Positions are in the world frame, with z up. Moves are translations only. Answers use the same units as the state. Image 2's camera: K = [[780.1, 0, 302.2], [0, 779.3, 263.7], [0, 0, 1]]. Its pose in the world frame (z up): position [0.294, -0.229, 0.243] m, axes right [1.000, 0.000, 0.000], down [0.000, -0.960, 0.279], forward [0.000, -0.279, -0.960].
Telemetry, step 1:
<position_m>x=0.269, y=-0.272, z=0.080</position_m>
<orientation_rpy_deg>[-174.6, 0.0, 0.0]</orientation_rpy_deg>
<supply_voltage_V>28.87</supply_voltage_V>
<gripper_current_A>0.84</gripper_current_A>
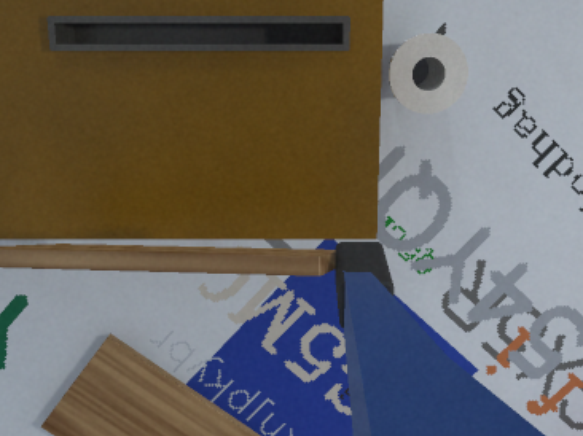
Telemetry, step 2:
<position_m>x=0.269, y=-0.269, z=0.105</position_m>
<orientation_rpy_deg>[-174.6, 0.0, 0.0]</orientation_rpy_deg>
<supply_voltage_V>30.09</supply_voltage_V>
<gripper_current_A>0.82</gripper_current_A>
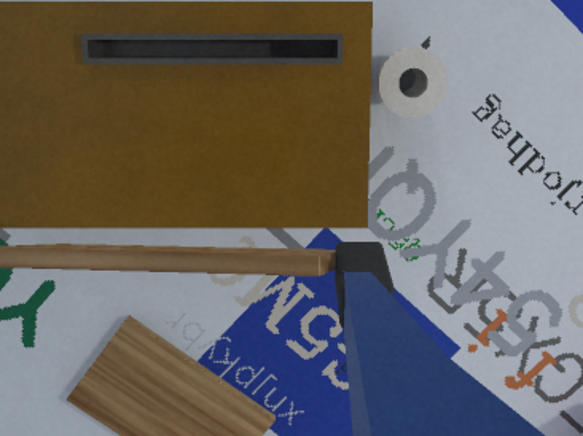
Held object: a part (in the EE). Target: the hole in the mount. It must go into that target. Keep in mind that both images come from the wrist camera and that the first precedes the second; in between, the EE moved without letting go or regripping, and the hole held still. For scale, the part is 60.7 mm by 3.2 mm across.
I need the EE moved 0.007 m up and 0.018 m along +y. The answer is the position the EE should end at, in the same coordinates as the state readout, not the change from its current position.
x=0.269, y=-0.251, z=0.112
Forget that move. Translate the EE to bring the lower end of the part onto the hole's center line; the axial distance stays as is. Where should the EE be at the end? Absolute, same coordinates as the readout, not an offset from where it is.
x=0.268, y=-0.228, z=0.105
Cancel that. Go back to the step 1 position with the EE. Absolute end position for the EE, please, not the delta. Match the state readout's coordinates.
x=0.269, y=-0.272, z=0.080
